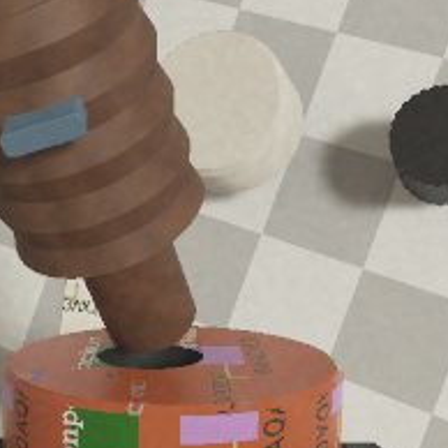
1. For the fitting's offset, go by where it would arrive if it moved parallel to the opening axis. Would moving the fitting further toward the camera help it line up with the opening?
Yes
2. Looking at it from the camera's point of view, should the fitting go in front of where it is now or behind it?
front
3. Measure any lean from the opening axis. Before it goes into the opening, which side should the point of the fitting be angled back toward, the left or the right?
It should be angled back toward the left.
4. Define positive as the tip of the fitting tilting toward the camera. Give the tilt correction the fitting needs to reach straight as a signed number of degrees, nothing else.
31
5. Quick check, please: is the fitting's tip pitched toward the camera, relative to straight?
No
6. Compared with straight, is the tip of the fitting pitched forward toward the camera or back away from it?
The tip is pitched back away from the camera.
